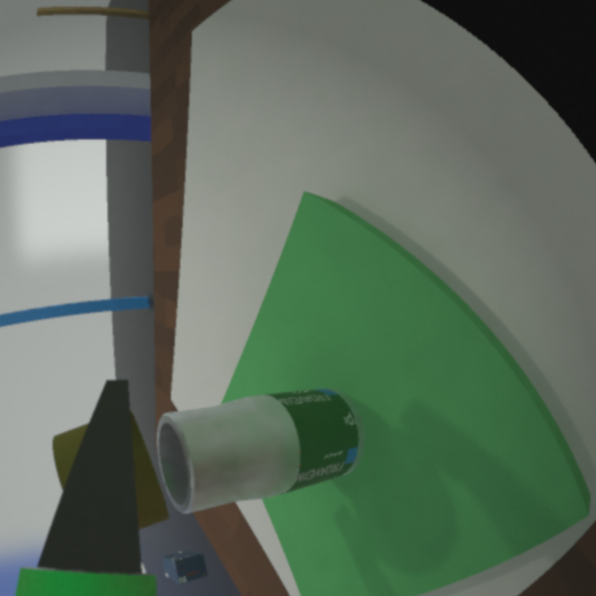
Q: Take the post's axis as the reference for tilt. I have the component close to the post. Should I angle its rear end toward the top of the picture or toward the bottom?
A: Top
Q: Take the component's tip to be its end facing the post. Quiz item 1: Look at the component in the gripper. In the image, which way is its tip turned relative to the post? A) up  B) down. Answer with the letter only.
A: A
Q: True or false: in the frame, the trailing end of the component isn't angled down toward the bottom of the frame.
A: False
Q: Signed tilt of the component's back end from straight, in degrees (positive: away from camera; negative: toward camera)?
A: +10°
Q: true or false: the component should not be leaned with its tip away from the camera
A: false
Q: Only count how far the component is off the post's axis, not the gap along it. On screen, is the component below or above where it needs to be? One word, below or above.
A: above
